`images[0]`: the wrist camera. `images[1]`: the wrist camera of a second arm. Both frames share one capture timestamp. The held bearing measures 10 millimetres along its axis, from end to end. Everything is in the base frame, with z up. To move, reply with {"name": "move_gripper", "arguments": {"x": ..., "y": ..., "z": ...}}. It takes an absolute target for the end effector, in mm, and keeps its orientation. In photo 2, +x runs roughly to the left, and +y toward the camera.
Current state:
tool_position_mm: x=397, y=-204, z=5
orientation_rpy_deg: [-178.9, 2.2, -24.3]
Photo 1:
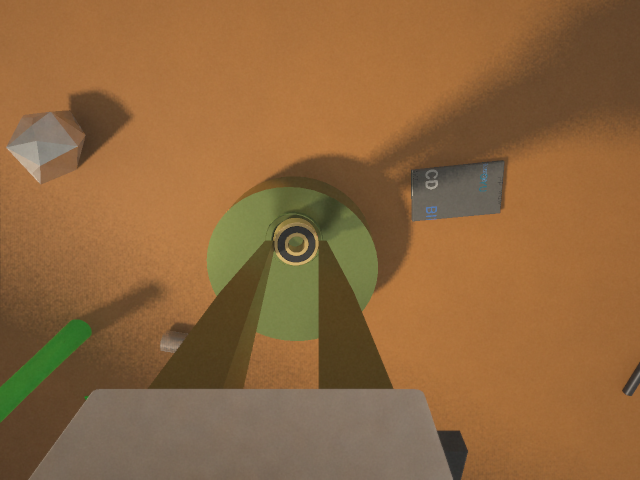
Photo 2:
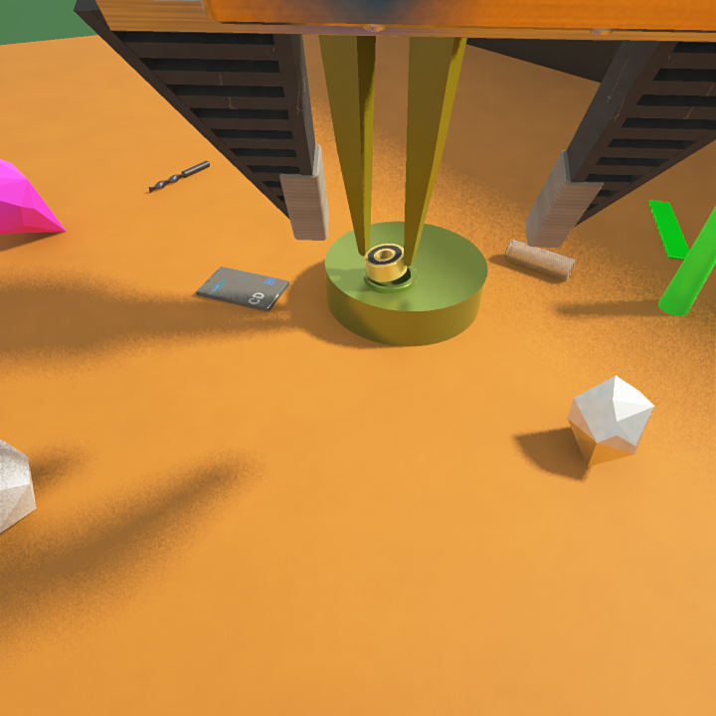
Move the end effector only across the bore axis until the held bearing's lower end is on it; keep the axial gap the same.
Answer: {"name": "move_gripper", "arguments": {"x": 395, "y": -206, "z": 5}}
